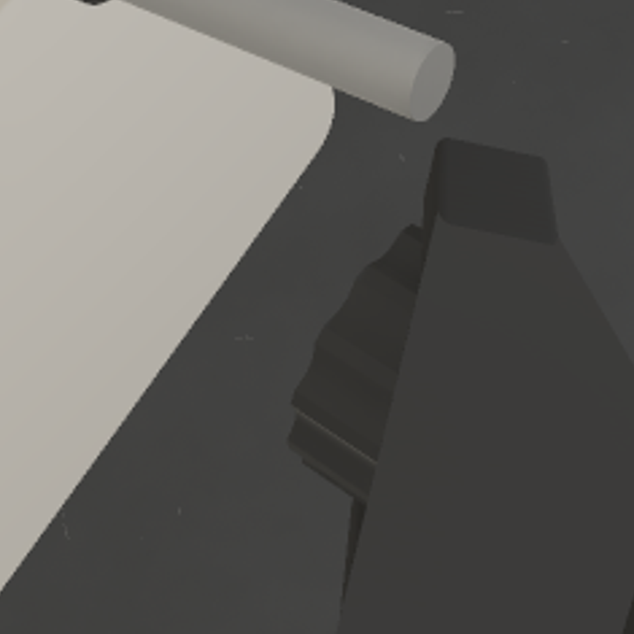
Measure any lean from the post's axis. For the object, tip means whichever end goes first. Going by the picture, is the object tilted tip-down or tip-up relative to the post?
tip-up

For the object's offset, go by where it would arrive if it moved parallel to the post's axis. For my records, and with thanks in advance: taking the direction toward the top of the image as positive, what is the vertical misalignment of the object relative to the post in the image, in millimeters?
-22.4 mm

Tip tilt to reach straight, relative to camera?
2° away from the camera.

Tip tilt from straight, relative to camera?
2° toward the camera.

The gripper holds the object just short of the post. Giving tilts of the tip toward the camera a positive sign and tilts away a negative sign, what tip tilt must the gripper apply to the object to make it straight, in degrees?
-2°

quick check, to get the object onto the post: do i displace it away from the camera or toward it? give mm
toward the camera, 8.1 mm
